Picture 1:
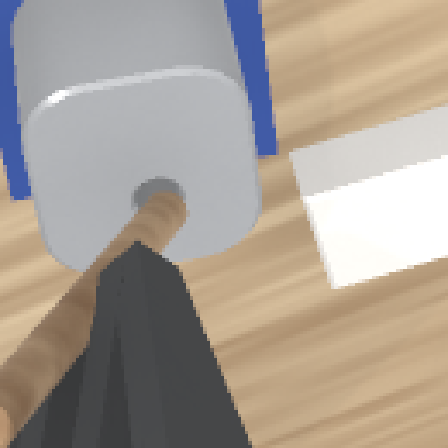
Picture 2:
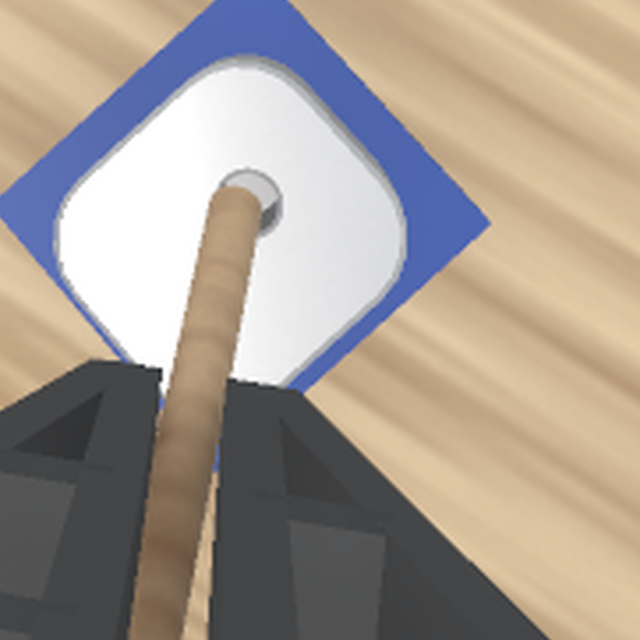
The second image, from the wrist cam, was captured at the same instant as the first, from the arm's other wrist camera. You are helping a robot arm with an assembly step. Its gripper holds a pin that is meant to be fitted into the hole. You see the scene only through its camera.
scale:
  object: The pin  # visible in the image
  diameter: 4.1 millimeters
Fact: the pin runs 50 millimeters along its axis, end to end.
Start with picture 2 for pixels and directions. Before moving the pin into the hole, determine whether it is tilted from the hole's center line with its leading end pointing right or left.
Right
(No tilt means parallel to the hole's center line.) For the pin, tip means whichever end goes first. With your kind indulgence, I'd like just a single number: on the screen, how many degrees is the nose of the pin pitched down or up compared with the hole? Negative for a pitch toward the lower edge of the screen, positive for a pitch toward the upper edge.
+32°
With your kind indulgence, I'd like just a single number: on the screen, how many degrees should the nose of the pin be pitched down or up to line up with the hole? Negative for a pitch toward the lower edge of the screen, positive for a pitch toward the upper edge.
-32°
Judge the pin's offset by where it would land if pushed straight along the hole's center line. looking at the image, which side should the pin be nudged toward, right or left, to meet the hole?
right
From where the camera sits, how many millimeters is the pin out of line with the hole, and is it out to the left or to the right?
0.9 mm, to the left
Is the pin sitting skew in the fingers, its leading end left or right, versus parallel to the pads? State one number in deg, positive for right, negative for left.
4
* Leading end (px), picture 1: [167, 210]
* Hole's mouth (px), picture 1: [158, 199]
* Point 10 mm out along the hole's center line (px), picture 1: [170, 272]
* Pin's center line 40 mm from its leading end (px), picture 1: [29, 374]
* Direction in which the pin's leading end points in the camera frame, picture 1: [0.28, -0.11, 0.95]
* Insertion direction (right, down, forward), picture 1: [-0.12, -0.51, 0.85]
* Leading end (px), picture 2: [236, 204]
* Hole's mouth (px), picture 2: [248, 204]
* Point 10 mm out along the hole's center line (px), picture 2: [244, 218]
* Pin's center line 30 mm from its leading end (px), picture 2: [175, 498]
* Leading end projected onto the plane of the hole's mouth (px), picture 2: [237, 201]
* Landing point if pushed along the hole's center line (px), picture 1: [164, 193]
